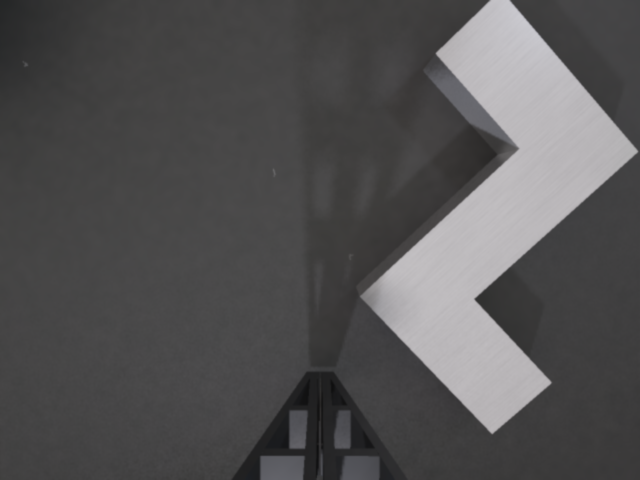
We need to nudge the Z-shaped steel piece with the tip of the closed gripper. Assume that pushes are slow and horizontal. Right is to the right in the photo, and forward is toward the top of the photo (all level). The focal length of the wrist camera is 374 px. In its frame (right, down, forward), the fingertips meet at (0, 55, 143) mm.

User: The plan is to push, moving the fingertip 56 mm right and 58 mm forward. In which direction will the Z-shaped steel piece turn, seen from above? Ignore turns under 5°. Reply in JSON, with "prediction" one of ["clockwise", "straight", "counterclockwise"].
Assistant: {"prediction": "straight"}

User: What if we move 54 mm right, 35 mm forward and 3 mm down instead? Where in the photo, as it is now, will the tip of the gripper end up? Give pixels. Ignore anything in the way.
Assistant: (460, 290)

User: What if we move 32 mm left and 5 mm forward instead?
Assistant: (235, 370)

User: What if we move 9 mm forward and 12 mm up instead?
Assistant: (320, 375)
